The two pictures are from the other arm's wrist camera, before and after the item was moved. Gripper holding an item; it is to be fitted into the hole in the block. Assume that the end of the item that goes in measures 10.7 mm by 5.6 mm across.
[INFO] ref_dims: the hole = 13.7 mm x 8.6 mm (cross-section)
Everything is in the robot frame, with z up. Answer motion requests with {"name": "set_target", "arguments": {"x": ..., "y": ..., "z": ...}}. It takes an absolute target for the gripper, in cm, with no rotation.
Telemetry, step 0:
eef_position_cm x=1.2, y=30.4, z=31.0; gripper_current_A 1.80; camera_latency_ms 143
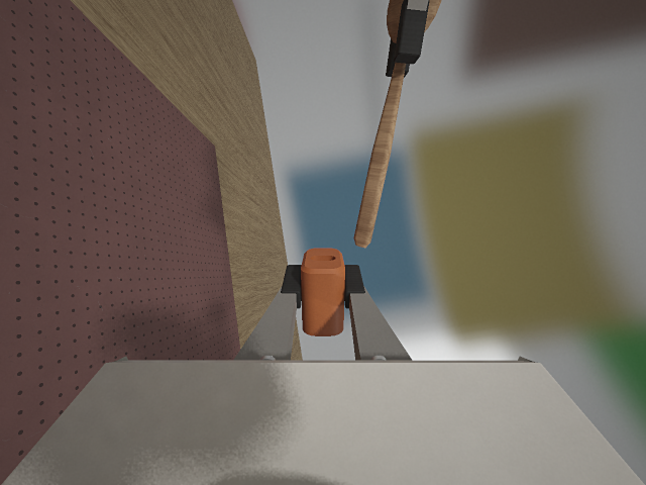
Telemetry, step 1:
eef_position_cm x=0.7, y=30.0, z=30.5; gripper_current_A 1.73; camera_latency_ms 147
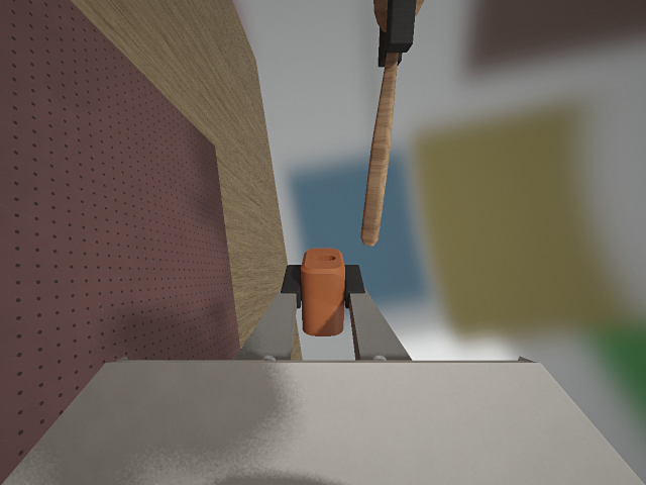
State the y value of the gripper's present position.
30.0
